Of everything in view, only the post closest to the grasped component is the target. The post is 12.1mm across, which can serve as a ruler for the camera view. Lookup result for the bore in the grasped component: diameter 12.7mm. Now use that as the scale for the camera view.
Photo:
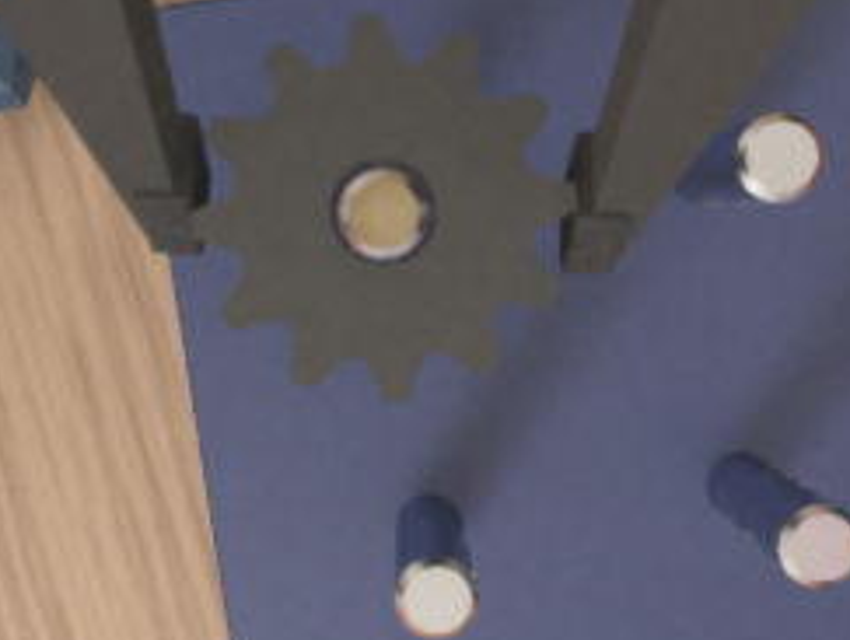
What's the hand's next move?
It's lined up and straight, so push it straight on.

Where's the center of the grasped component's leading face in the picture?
(383, 213)

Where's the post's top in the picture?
(383, 213)

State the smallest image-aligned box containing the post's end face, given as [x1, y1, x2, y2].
[348, 178, 418, 249]

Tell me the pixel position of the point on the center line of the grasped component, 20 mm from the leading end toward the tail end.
(383, 212)

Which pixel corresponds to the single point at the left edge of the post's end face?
(348, 213)

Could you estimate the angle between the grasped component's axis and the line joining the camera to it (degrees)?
0°

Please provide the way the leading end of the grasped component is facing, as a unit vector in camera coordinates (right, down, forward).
[-0.01, -0.12, 0.99]

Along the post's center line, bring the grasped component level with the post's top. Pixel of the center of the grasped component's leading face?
(383, 213)

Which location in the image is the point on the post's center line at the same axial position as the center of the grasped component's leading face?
(383, 213)

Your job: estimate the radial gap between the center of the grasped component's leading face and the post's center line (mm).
0.0 mm
